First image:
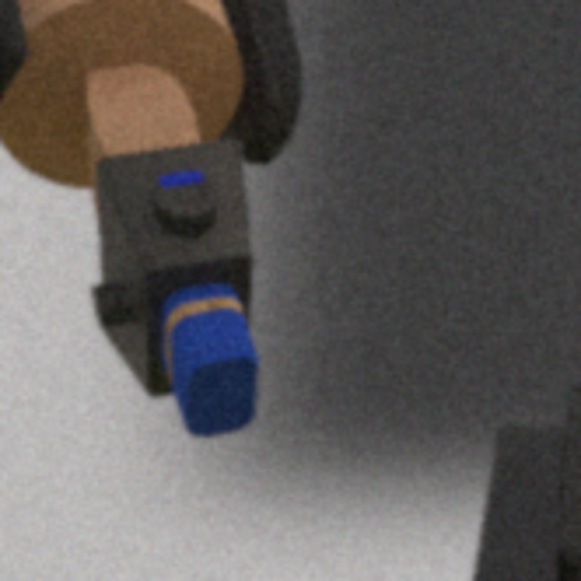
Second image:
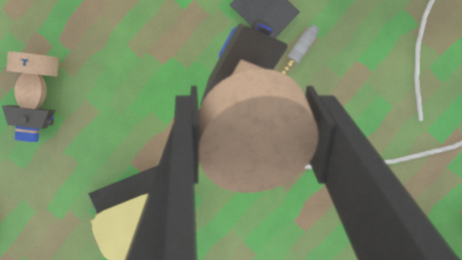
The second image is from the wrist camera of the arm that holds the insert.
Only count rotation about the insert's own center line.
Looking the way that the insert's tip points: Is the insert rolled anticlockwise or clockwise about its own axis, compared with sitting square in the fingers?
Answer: Clockwise
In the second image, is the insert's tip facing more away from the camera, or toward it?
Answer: Away
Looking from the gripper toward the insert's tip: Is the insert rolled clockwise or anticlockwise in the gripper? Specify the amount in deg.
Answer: Clockwise, 24°
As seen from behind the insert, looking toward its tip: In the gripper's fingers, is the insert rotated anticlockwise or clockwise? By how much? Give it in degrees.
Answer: Clockwise, 24°
